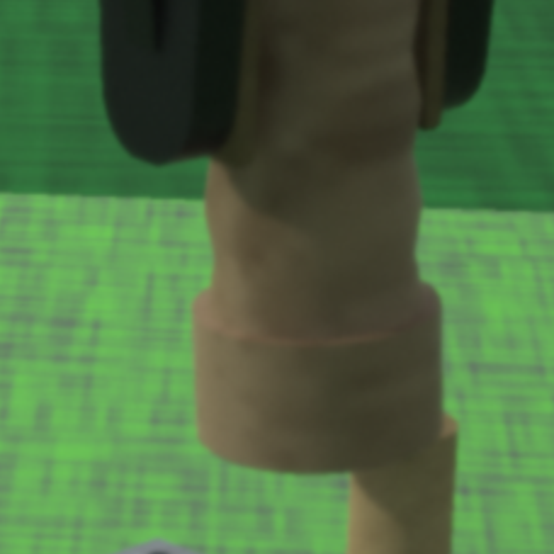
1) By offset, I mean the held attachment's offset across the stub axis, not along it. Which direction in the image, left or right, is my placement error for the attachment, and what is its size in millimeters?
Left, 6.2 mm
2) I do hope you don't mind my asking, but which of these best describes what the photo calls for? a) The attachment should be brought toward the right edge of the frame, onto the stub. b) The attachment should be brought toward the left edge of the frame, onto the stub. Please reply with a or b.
a
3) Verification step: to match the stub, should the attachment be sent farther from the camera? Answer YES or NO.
YES
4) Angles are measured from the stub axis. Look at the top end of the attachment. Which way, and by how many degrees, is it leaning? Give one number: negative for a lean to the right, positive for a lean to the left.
+4°
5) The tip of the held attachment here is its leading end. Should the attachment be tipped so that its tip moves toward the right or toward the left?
Its tip should move toward the left.
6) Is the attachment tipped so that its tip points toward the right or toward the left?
Its tip points toward the right.
